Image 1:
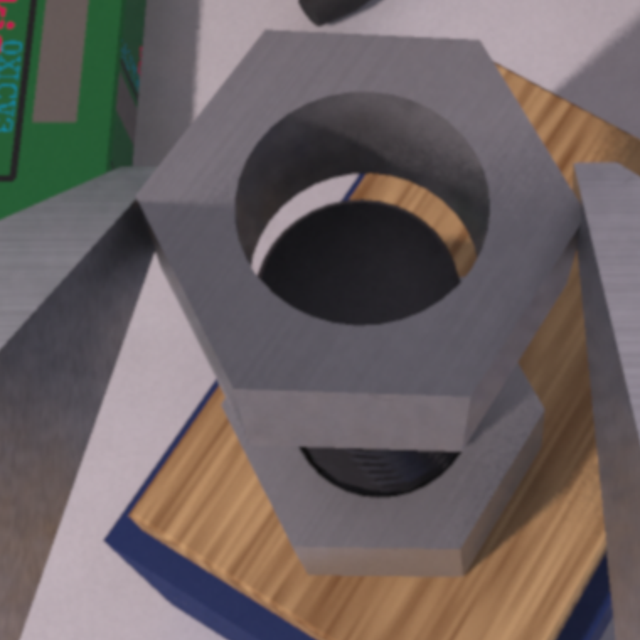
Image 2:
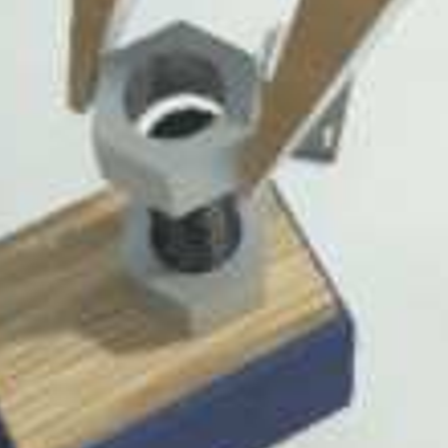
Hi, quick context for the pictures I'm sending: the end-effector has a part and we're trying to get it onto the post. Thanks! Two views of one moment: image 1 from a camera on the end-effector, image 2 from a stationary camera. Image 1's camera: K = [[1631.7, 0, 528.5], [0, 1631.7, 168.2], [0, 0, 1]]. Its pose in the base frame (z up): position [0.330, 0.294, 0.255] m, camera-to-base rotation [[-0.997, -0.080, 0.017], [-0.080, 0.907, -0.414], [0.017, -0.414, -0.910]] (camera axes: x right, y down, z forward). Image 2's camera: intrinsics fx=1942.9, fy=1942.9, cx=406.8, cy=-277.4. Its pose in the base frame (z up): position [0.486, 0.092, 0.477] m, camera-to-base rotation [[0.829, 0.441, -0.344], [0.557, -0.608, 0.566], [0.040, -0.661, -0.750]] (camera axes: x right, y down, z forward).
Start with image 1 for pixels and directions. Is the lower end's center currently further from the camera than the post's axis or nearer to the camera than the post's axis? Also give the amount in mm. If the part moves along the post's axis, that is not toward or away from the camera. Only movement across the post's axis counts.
Further, 0.2 mm

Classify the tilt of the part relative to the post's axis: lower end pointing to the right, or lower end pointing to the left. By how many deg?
Left, 3 degrees

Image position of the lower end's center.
[365, 277]

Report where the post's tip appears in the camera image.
[356, 291]

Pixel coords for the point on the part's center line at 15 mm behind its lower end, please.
[363, 214]

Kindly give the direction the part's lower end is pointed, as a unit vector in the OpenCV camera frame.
[-0.08, 0.41, 0.91]

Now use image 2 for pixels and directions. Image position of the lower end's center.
[182, 139]

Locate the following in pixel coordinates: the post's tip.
[188, 145]

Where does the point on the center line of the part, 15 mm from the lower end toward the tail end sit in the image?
[175, 100]

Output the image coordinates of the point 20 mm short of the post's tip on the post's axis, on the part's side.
[183, 96]

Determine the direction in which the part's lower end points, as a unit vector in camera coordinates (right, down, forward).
[0.01, 0.68, 0.73]

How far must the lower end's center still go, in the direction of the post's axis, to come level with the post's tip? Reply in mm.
2.4 mm

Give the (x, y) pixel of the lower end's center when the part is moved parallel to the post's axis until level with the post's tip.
[183, 145]

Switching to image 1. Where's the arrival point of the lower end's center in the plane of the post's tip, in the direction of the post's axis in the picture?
[367, 286]

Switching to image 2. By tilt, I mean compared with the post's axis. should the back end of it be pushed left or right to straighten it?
right

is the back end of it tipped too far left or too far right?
left

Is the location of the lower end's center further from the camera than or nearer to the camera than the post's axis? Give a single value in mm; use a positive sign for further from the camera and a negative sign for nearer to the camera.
+0.3
